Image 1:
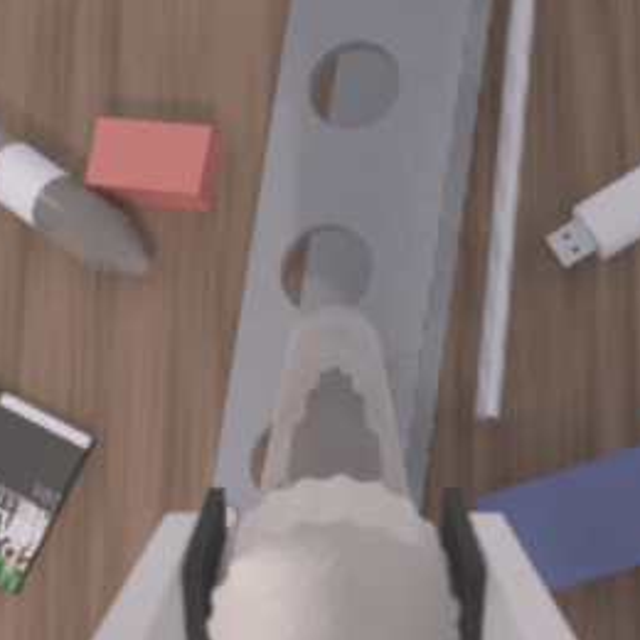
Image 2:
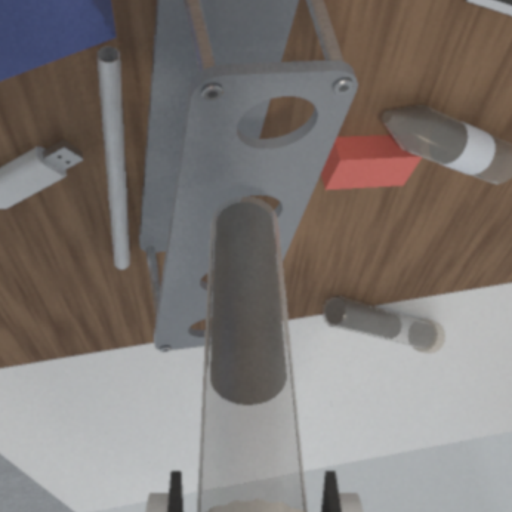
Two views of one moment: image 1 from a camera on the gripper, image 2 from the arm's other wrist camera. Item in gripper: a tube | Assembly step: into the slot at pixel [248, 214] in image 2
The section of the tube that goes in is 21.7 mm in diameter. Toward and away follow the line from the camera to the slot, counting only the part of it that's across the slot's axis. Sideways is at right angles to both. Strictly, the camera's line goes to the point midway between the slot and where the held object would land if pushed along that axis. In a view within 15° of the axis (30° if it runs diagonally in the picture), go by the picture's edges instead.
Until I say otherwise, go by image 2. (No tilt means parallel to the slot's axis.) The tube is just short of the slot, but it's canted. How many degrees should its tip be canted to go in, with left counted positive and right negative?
+5°

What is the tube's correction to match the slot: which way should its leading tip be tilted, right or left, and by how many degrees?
Left, 5 degrees

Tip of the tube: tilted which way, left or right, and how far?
5° to the right

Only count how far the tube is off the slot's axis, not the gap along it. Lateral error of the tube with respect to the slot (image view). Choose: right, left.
Left

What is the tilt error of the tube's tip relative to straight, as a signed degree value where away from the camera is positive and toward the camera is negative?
+30°

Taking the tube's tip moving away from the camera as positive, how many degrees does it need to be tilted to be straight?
-30°

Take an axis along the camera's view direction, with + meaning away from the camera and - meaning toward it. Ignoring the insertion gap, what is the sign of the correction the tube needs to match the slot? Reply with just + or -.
+
